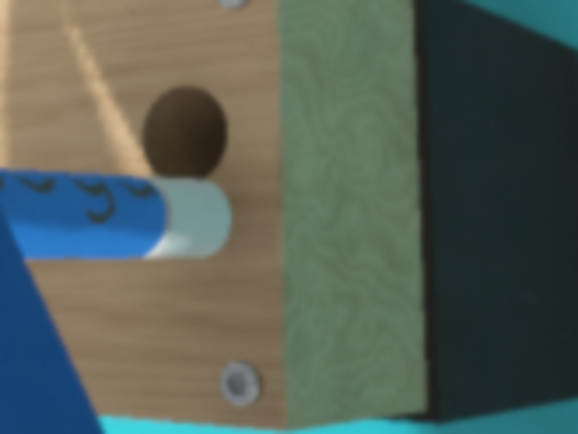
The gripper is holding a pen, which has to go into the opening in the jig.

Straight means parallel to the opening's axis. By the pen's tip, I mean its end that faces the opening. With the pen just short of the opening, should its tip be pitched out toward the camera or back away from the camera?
Back away from the camera

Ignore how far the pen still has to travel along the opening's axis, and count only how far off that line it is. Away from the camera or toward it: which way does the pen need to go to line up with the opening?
away

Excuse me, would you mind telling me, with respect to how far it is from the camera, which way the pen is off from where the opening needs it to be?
Too near the camera
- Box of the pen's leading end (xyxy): [179, 188, 228, 249]
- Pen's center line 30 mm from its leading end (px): (36,214)
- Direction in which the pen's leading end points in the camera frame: [0.72, 0.08, 0.69]
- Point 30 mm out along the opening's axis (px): (40,111)
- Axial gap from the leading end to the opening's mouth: 2.2 mm
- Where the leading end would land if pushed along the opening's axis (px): (212,219)
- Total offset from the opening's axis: 11.7 mm
